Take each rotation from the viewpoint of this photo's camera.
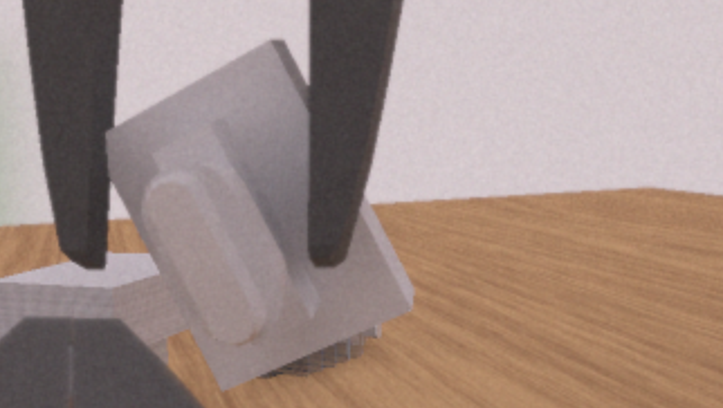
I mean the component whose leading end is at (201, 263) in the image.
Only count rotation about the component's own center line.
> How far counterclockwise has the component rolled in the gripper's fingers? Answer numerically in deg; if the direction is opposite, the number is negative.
25

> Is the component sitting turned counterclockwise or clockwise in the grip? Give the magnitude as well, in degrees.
Counterclockwise, 25°
